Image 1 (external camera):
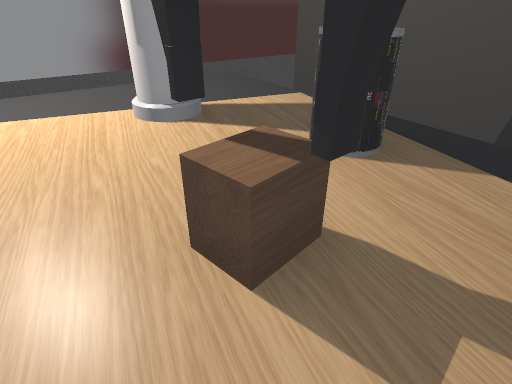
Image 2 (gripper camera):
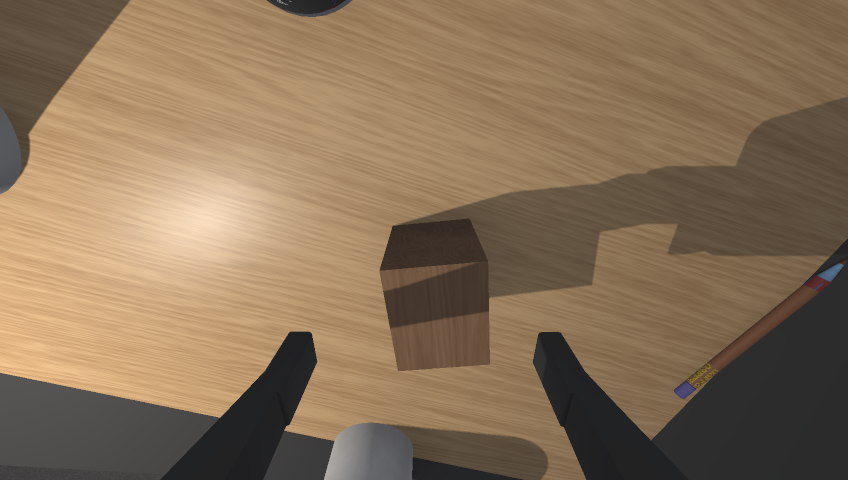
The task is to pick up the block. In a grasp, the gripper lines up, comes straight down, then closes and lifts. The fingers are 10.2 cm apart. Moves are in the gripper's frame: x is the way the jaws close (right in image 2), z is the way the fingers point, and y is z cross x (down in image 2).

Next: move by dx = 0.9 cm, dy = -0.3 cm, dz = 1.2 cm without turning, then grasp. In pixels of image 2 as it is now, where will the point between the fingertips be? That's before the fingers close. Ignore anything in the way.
(443, 326)

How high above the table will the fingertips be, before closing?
6.5 cm

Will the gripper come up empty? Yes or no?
Yes

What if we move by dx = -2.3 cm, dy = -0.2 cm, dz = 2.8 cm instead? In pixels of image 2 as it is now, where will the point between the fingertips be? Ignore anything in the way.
(383, 306)

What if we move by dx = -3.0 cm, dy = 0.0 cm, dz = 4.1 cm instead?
(374, 296)

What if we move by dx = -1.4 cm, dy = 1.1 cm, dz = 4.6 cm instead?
(402, 306)

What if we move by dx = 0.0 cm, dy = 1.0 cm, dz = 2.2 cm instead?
(424, 332)
